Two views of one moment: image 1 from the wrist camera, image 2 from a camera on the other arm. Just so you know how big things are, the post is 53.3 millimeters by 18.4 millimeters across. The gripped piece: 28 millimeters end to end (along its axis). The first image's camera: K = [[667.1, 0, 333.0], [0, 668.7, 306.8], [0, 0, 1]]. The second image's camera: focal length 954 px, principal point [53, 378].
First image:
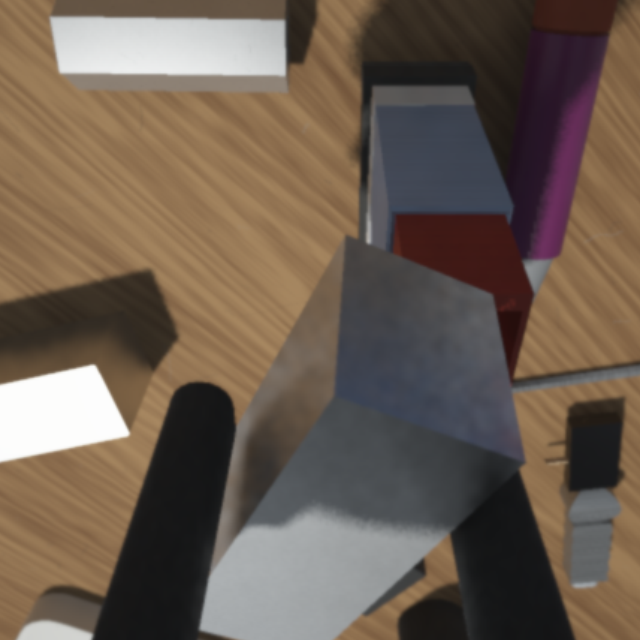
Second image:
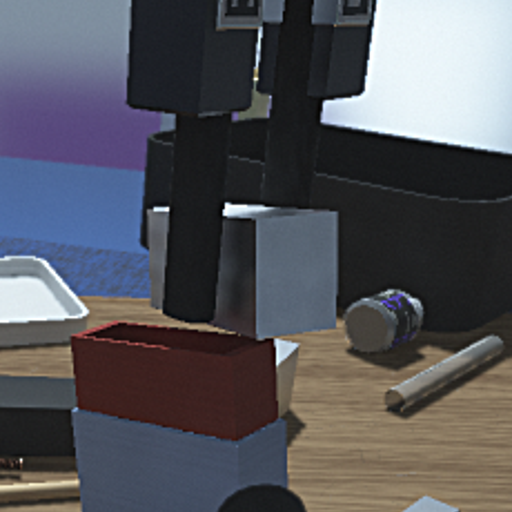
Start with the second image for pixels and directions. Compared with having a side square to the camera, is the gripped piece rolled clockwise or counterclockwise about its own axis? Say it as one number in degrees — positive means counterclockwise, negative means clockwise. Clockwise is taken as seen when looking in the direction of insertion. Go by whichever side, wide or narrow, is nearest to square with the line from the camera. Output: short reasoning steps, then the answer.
Across its leading end, its midline runs from [198, 322] to [271, 312]
Square to the camera, that would run from [193, 318] to [278, 316]
So it's rolled about 31° counterclockwise
Answer: +31
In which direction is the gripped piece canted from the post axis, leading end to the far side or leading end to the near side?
near side
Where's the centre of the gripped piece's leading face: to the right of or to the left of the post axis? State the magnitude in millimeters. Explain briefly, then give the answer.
Leading end at [235, 317], post at [167, 337]
Gap along the axis ≈ 1.4 mm
Pushed straight on, it lands at [235, 322]
Its miss has a component of 69.0 px right
Scale that way ≈ 3.83 px/mm
Offset = 69.0 / 3.83 = 18.0 mm
Answer: right, 18.0 mm
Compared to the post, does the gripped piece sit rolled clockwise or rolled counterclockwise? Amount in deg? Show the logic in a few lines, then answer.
Across its leading end, its midline runs from [198, 322] to [271, 312]
Matched to the post, that would run from [210, 324] to [258, 310]
So it's rolled about 24° clockwise
Answer: clockwise, 24°
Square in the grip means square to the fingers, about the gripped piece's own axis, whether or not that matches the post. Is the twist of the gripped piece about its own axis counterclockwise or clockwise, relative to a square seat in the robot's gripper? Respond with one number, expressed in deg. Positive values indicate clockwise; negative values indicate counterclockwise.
+24
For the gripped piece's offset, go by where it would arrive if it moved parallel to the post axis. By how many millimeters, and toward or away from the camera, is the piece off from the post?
11.1 mm away from the camera.
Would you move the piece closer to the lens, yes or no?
Yes
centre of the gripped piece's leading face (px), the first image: [333, 392]
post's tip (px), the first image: [449, 415]
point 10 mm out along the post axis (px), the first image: [458, 464]
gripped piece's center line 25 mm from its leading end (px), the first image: [323, 533]
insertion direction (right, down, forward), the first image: [-0.01, -0.65, 0.76]
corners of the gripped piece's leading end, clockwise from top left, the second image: [150, 307], [218, 299], [336, 328], [256, 340]
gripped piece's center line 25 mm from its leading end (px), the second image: [233, 223]
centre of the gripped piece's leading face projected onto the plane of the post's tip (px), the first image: [333, 386]
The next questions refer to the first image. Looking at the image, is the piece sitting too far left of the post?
Yes
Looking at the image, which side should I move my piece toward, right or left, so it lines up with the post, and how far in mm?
Right, 18.7 mm
